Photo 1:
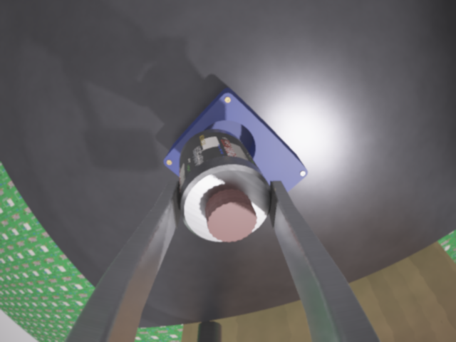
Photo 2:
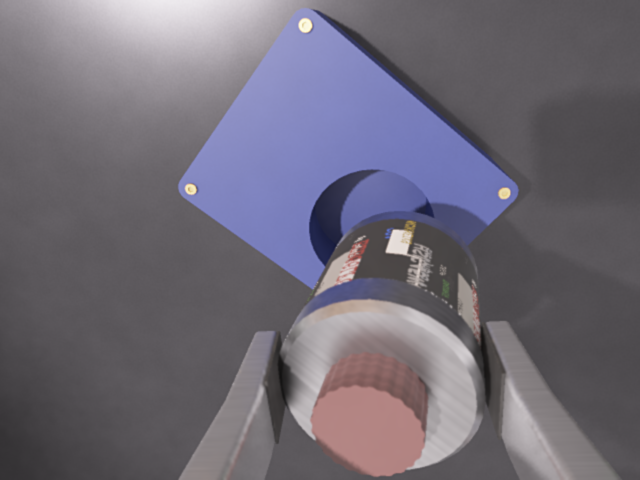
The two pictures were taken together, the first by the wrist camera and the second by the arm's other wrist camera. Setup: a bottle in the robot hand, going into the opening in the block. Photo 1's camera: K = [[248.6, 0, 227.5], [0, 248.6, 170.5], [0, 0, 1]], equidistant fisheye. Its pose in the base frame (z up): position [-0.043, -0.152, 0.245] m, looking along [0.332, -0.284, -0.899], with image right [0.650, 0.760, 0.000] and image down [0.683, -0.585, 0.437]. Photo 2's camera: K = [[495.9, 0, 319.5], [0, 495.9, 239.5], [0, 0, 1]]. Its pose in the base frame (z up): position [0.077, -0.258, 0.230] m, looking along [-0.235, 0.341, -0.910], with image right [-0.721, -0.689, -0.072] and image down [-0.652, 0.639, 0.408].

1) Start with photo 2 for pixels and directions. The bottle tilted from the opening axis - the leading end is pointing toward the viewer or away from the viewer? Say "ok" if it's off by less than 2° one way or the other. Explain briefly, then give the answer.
If it were straight, the bottle would be seen about 29° from end-on
It's seen about 28° from end-on
Its rear end leans 29 - 28 = 1° toward the viewer, so its leading end points away from the viewer
Answer: ok

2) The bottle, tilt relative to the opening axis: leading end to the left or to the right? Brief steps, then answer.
Leading end at [402, 276]
50 mm back along its center line: [382, 363]
If it were straight, that would be at [417, 367]
The difference has a component of 34.6 px to the left
At about 3.84 px/mm, that's 34.6 / 3.84 = 9.0 mm
Its rear end leans asin(9.0 / 50) = 10° that way, so its leading end points to the right
Answer: Right

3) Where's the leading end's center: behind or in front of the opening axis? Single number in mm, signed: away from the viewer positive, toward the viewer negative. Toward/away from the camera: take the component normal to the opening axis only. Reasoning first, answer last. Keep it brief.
Photo 2: leading end at [402, 276], opening at [371, 230]
Photo 1: leading end at [213, 160], opening at [226, 148]
Let g be the gap along the axis, d the offset away from photo 2's camera, and s the offset to the right in photo 2
s ≈ 9.7 mm
In photo 2 it looks 17.1 mm out along the axis: 0.39 g + 0.92 d - 0.06 s = 17.1
In photo 1 it looks 8.8 mm out along the axis: 0.36 g - 0.93 d + 0.07 s = 8.8
Solving: g = 34.5 mm, d = 4.6 mm
Answer: 4.6
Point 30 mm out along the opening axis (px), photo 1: [226, 162]
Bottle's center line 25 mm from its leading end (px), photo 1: [217, 176]
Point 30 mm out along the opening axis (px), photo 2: [373, 262]
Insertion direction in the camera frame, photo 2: [0.07, -0.41, 0.91]
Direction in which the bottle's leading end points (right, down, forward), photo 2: [0.25, -0.39, 0.88]
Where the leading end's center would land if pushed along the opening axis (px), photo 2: [395, 237]
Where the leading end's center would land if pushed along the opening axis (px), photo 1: [215, 144]

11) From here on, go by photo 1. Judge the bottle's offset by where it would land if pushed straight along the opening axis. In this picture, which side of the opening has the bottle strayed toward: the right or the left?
It has strayed toward the left.

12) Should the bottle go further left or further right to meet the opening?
right
